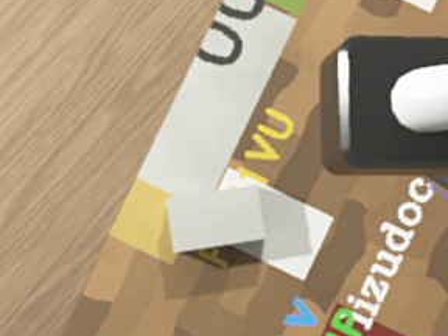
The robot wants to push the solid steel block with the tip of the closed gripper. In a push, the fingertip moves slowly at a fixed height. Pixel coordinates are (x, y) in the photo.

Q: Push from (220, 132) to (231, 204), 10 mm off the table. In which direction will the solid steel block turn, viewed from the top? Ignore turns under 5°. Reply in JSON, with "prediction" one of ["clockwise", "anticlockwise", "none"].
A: {"prediction": "clockwise"}
